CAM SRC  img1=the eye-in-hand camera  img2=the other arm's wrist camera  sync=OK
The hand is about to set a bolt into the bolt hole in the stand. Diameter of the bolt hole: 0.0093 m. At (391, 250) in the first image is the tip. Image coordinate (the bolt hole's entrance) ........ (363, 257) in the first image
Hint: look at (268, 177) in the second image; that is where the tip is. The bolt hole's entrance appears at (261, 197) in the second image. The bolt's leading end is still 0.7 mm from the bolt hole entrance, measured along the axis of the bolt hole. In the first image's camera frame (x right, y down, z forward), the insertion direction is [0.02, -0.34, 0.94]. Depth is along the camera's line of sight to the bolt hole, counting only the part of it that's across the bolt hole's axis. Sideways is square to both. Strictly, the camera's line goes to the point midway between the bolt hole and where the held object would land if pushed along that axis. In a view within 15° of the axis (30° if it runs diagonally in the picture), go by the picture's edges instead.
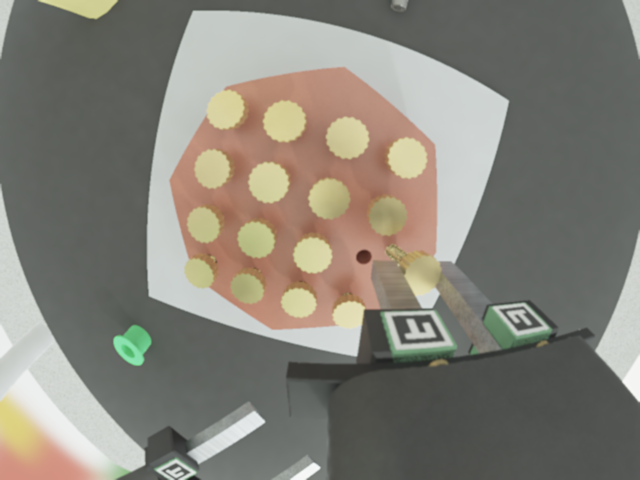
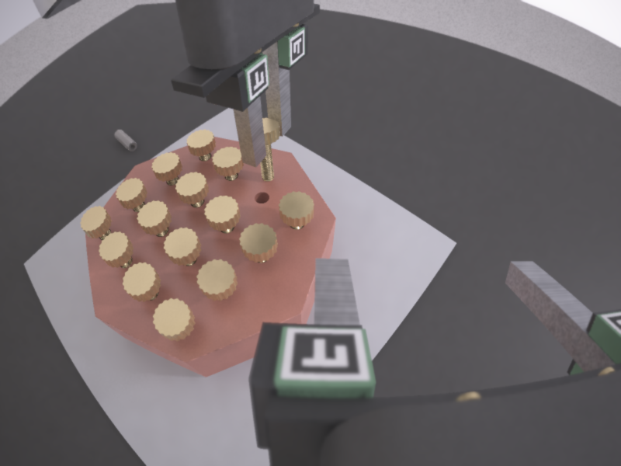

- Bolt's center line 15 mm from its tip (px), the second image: (266, 158)
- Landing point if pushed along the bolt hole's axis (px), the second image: (268, 178)
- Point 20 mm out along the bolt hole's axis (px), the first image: (369, 273)
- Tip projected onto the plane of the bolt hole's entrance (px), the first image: (391, 250)
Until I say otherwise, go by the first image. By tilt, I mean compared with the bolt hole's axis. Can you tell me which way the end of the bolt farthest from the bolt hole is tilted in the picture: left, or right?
Right
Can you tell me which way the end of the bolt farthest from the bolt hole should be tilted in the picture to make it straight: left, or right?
Left
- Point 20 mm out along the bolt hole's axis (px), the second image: (258, 175)
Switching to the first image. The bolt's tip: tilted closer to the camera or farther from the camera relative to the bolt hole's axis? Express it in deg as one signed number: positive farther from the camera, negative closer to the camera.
1
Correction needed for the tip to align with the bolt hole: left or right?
Left
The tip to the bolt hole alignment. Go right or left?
Left
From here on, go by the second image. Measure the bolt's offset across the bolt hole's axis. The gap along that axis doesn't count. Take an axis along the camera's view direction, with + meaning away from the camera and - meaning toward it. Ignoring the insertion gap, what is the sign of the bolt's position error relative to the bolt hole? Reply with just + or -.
+
